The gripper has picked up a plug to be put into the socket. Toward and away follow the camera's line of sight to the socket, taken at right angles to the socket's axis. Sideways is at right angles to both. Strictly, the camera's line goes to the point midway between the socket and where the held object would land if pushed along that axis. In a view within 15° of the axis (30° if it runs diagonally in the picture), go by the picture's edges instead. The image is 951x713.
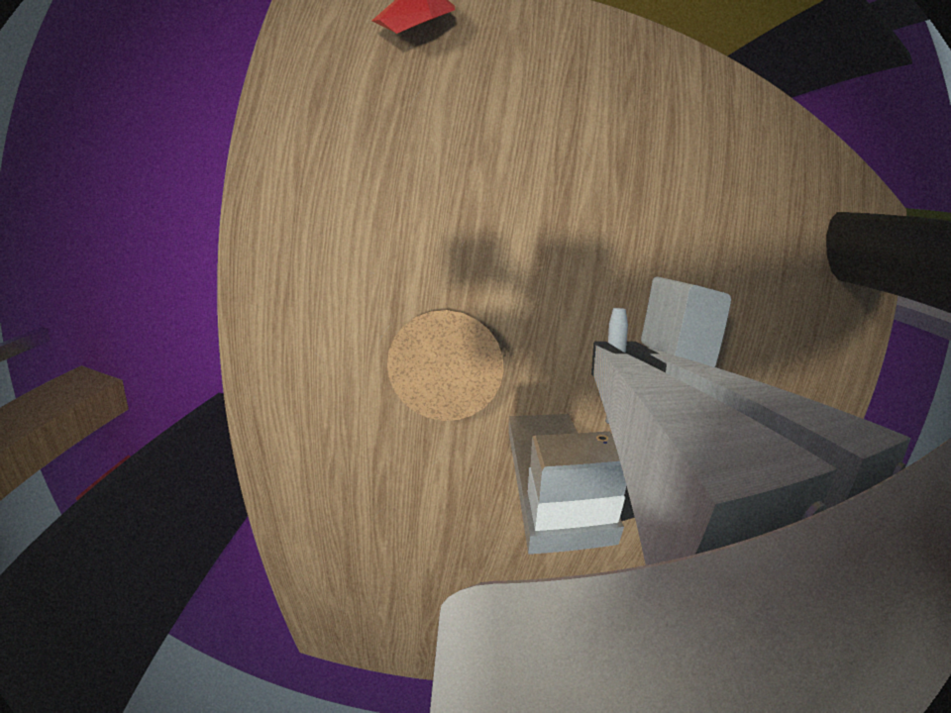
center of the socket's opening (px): [602, 438]
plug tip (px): [608, 422]
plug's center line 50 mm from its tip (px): [618, 320]
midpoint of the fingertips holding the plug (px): [614, 358]
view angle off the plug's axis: 66°
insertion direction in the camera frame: [0.03, 0.95, 0.31]
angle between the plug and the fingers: 90°
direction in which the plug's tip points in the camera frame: [0.01, 0.97, 0.26]
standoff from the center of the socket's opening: 11.2 mm
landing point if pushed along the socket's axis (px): [605, 442]
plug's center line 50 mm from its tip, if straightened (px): [619, 321]
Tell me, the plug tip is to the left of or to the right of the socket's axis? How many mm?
right, 2.0 mm
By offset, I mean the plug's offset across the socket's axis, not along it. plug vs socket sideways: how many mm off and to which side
2.0 mm, right
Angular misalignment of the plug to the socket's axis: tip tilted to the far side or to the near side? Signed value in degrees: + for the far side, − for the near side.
-3
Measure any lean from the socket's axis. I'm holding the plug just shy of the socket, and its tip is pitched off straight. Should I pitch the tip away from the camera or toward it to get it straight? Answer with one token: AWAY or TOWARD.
AWAY
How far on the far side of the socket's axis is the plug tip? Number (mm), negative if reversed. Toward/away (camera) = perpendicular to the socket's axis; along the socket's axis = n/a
-3.9
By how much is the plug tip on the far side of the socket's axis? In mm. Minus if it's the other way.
-3.9
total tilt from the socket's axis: 3°
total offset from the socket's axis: 4.4 mm
